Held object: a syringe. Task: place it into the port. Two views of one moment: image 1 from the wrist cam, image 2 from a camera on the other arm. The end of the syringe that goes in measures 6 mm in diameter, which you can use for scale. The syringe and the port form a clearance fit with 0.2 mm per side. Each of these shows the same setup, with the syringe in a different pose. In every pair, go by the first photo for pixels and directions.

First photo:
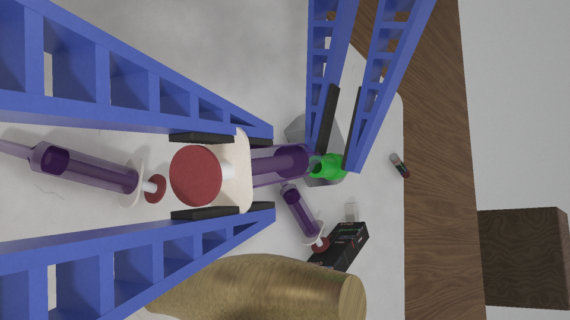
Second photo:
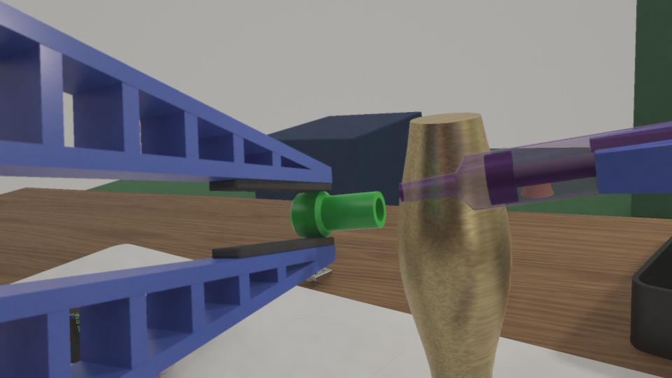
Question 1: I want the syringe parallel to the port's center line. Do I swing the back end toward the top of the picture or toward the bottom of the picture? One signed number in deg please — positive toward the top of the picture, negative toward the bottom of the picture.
+4

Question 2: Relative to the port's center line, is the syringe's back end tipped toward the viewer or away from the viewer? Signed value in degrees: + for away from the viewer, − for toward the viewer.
-3

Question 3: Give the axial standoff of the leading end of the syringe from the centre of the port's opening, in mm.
8

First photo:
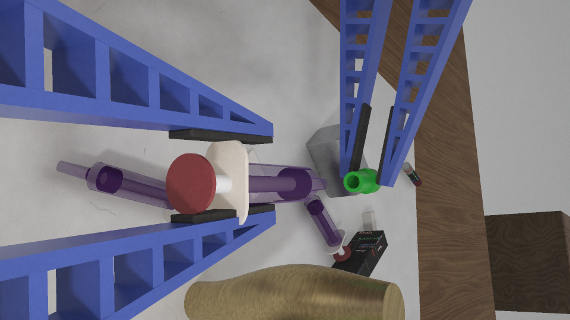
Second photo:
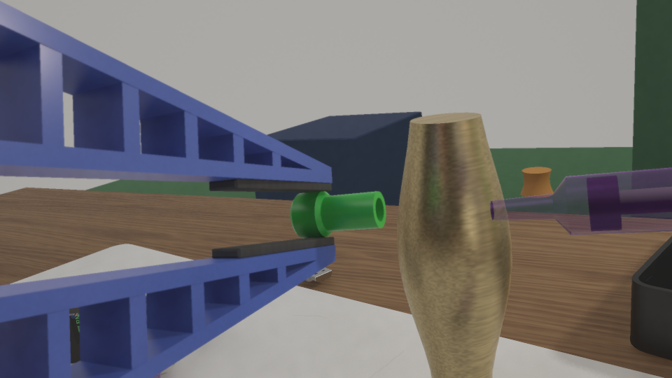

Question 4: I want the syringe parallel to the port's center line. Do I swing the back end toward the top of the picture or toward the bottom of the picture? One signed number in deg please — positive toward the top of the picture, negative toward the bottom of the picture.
-2

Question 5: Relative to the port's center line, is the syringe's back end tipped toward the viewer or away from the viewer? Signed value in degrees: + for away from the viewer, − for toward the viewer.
0

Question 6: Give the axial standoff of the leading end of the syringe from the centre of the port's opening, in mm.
28

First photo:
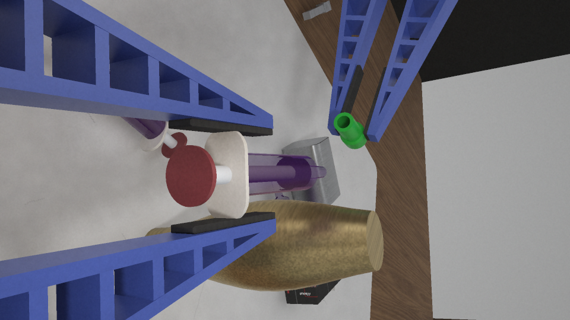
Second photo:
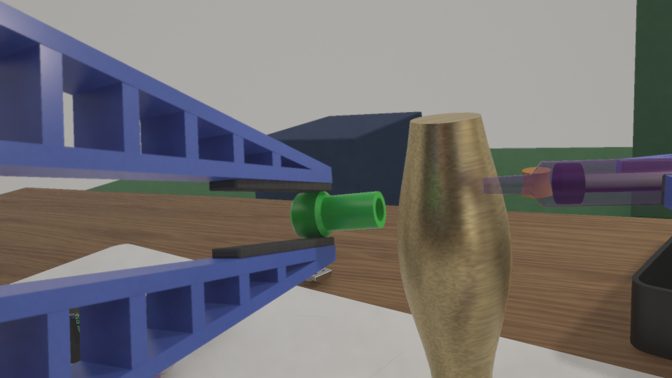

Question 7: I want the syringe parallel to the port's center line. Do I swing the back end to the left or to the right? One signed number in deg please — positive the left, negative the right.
-8

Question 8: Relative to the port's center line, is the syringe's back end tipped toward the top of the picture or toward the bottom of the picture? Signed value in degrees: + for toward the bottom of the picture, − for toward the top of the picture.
+14

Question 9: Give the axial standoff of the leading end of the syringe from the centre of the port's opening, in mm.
22

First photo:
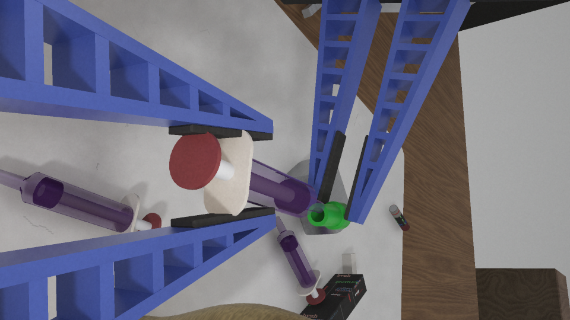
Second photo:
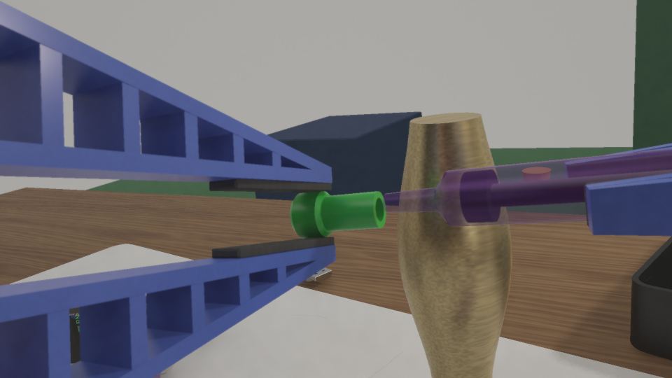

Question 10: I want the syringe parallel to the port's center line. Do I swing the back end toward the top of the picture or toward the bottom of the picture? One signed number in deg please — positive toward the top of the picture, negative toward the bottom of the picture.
-7

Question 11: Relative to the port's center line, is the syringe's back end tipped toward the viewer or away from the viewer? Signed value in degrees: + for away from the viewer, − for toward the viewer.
0

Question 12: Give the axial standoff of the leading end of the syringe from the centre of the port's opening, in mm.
3
